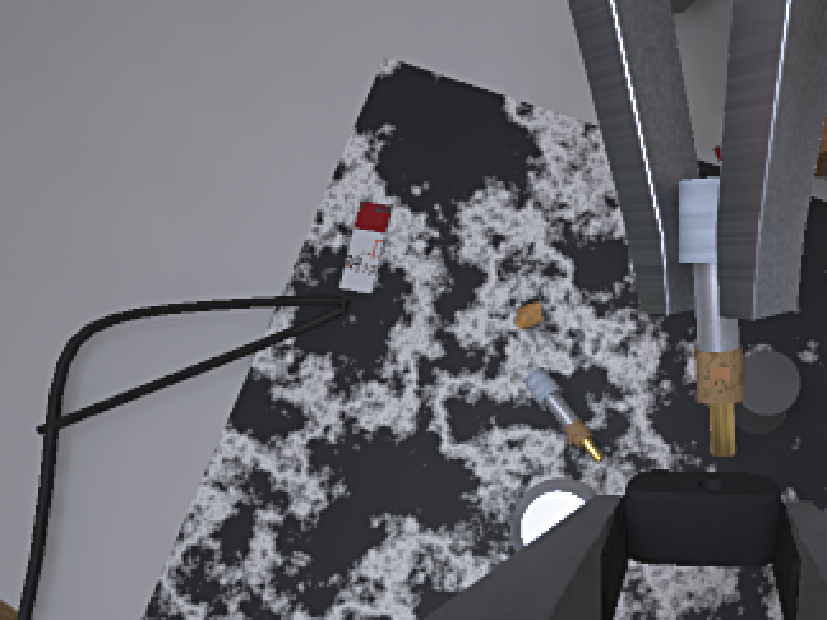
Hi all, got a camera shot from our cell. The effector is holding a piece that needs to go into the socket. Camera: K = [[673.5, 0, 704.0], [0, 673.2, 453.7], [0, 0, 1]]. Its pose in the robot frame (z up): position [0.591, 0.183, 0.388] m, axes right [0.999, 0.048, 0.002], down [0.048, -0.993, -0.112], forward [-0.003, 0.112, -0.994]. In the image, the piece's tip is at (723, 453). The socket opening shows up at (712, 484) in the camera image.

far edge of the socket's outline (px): (712, 479)
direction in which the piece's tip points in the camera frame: [0.06, 0.94, 0.33]
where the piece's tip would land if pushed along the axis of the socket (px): (722, 473)

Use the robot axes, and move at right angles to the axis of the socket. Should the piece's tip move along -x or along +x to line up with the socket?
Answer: -x

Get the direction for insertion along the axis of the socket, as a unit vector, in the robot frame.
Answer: [0.01, -0.91, -0.41]

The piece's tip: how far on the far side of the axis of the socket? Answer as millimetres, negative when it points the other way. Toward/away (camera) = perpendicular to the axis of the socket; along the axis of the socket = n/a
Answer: +7.4

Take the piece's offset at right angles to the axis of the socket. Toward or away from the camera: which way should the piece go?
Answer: Toward the camera

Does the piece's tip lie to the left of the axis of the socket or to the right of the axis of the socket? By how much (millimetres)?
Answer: 2.3 mm right

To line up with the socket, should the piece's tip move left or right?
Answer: left

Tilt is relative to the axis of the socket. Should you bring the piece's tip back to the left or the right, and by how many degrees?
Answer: The left, 4.9°

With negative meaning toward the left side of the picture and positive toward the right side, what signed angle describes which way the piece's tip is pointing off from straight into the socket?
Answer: +4.9°
